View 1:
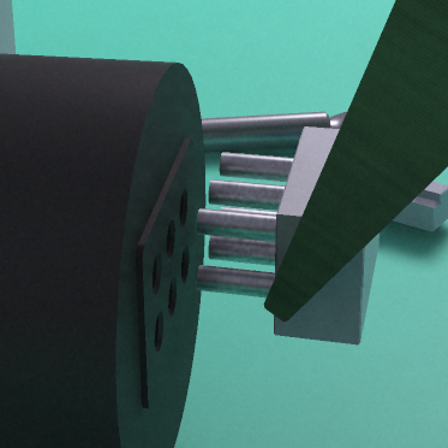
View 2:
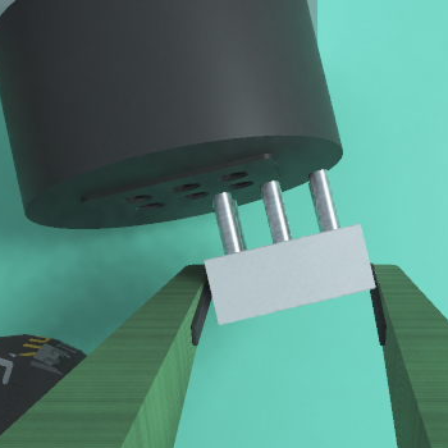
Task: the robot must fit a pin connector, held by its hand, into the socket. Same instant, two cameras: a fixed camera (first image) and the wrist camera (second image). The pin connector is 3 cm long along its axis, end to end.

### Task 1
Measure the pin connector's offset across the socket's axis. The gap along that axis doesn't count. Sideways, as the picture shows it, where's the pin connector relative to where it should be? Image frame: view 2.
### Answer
Too far right
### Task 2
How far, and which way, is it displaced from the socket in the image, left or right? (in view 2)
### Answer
19.7 mm right
